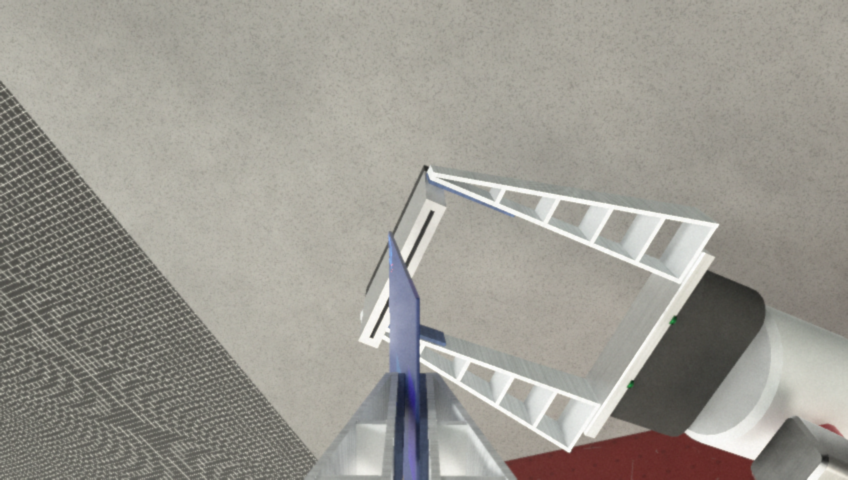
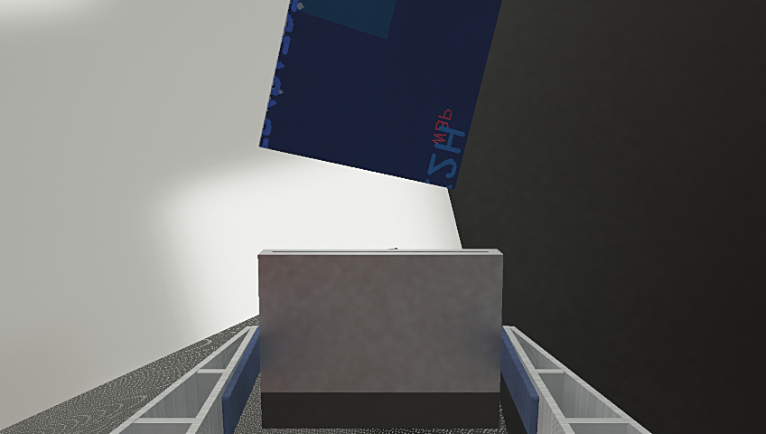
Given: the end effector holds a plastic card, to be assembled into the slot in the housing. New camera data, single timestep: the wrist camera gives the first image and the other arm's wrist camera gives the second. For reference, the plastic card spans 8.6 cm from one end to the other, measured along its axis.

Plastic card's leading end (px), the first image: (390, 312)
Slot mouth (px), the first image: (400, 276)
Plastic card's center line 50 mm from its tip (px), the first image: (403, 366)
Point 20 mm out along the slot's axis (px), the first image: (399, 302)
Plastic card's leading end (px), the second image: (363, 169)
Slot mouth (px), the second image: (380, 251)
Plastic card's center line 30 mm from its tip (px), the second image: (391, 50)
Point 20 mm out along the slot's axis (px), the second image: (380, 172)
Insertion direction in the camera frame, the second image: [0.00, 0.99, 0.11]
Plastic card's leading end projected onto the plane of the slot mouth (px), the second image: (364, 250)
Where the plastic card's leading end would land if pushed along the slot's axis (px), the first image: (392, 285)

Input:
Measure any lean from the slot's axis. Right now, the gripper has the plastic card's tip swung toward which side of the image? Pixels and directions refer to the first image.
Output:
Left

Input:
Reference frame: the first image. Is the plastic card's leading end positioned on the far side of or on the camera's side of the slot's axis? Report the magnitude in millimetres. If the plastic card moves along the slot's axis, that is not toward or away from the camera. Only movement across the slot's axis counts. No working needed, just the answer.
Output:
Far side, 3 mm

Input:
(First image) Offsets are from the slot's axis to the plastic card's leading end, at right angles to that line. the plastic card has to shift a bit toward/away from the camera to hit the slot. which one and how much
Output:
toward, 3 mm

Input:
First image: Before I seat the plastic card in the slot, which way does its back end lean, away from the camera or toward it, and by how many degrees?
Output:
Toward the camera, by 12 degrees.

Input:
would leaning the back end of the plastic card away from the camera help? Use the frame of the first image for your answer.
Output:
yes

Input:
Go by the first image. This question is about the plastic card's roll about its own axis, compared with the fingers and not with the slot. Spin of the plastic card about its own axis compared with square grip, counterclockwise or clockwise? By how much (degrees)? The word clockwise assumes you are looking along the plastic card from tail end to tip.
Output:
Counterclockwise, 1°

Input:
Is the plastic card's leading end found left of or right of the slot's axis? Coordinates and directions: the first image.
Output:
Left

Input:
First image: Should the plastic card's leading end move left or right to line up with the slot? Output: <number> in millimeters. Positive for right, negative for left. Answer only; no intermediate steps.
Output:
3

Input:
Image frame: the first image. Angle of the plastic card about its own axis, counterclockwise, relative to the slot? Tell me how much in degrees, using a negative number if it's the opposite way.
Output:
24

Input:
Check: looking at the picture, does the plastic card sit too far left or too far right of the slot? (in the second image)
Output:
Too far left
